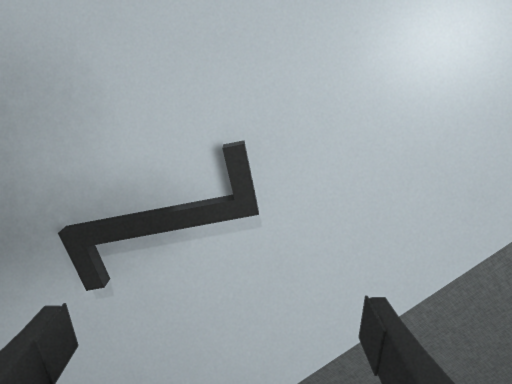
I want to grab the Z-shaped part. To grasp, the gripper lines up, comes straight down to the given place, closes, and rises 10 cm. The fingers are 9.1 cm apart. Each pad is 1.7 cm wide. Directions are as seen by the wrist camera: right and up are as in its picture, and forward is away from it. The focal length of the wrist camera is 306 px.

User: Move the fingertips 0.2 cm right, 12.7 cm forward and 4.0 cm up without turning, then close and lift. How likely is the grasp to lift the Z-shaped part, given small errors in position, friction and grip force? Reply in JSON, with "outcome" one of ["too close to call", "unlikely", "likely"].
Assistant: {"outcome": "too close to call"}

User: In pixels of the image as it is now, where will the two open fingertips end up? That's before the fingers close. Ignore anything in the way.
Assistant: (179, 194) and (304, 191)

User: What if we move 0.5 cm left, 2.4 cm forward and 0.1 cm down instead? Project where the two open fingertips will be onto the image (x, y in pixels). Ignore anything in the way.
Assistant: (95, 301) and (326, 296)
